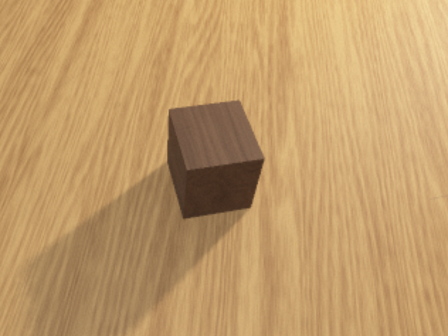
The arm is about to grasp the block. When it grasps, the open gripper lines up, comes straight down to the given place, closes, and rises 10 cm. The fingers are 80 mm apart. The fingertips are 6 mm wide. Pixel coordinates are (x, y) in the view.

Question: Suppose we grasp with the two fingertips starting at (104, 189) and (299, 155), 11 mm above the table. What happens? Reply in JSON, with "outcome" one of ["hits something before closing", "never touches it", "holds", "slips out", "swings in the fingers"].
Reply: {"outcome": "holds"}
